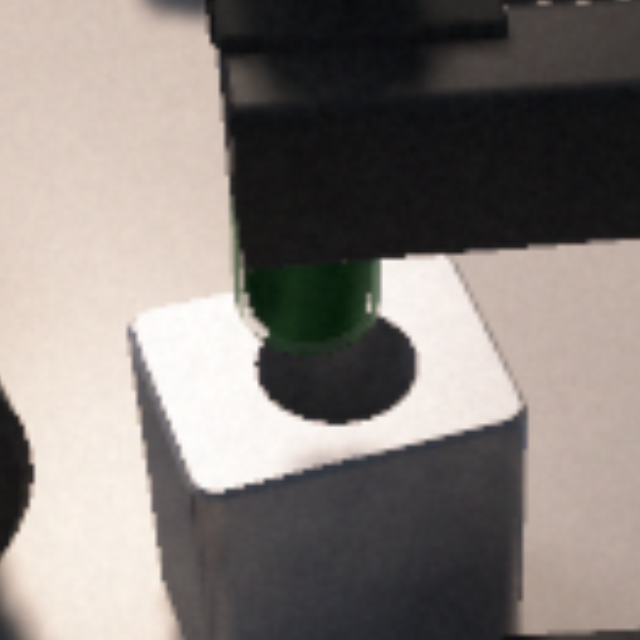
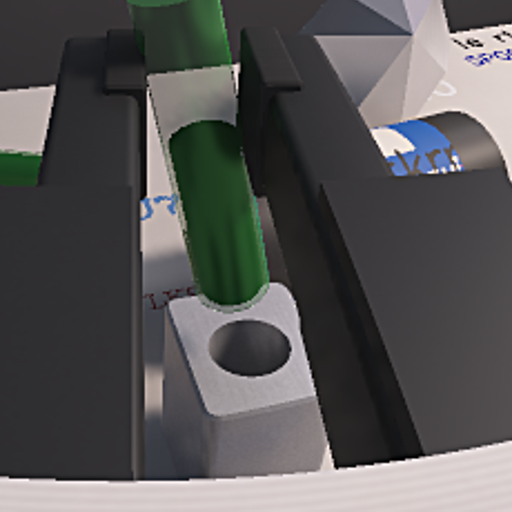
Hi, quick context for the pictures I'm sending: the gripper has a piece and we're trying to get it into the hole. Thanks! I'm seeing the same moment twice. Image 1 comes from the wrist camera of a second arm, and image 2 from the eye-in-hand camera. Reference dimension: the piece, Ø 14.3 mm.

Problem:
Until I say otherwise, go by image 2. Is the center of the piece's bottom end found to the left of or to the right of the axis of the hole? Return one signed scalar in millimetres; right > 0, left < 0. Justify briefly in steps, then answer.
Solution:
Tip at (233, 289), hole at (249, 347)
Gap along the axis ≈ 13.7 mm
Pushed straight in, it lands at (228, 338)
Its miss has a component of 21.7 px left
Scale that way ≈ 4.89 px/mm
Offset = 21.7 / 4.89 = 4.4 mm
Answer: -4.4
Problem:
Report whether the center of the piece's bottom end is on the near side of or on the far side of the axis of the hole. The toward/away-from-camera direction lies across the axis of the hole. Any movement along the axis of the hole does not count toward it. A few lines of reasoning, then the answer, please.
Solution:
Image 2: tip at (233, 289), hole at (249, 347)
Image 1: tip at (307, 300), hole at (337, 364)
Let g be the gap along the axis, d the offset away from image 2's camera, and s the offset to the right in image 2
s ≈ -4.4 mm
In image 2 it looks 11.1 mm out along the axis: 0.71 g + 0.71 d + 0.01 s = 11.1
In image 1 it looks -2.6 mm across the axis (right is positive): -0.99 d + 0.11 s = -2.6
Solving: g = 13.6 mm, d = 2.1 mm
Answer: far side
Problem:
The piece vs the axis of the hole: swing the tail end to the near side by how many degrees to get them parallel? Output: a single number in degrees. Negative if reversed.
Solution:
-3
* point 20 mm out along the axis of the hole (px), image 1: (330, 224)
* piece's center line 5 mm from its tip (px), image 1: (307, 272)
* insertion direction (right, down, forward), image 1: [-0.10, 0.61, 0.78]
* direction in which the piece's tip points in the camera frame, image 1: [-0.17, 0.44, 0.88]
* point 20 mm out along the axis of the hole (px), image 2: (258, 273)
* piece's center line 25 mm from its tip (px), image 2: (213, 189)
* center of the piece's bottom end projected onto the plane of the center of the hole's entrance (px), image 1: (313, 394)
